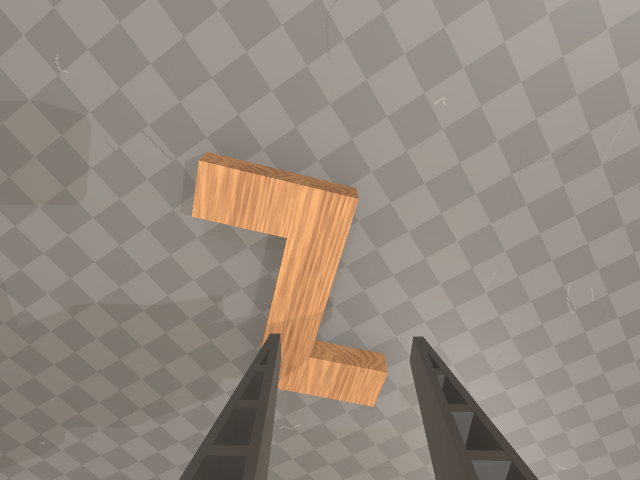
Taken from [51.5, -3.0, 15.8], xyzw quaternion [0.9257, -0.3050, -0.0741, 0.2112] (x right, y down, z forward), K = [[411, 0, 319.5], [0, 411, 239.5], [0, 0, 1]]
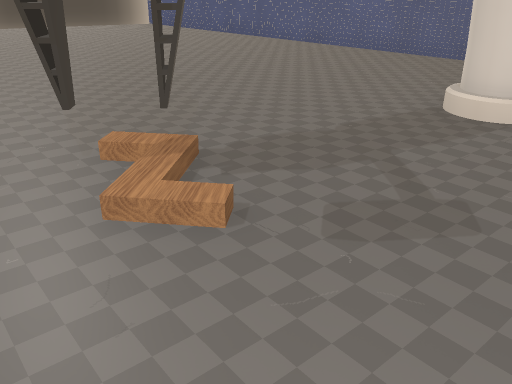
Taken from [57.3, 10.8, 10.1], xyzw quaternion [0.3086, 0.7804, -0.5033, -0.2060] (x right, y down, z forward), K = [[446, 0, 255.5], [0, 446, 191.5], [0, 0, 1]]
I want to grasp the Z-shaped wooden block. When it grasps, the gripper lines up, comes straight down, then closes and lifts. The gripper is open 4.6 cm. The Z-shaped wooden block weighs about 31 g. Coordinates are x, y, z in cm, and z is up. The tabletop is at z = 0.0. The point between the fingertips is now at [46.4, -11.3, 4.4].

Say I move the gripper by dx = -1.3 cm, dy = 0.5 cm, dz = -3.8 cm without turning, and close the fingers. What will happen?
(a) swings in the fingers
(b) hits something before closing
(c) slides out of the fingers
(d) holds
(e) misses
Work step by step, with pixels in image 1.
Open fingertips: [258, 294] and [363, 296]
Their height above the table: 0.6 cm
Way in: clear.
The fingers overlap it by 0.7 cm from their tips.
Width at the pads: 2.5 cm
Once gripped, the pads press on it about 10° from head-on.
Weight: about 31 g
Center of mass: [300, 293], 0.1 cm horizontally from the middle of where it's gripped
The pads can hold that.
Answer: d

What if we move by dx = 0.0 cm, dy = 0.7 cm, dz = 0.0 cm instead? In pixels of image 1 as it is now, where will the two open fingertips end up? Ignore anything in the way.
[268, 334] and [401, 336]

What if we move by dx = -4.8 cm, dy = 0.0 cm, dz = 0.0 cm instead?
[183, 404] and [302, 407]

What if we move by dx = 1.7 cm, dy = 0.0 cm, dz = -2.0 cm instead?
[320, 291] and [440, 293]

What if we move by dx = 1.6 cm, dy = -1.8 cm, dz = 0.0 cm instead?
[347, 356] and [476, 359]
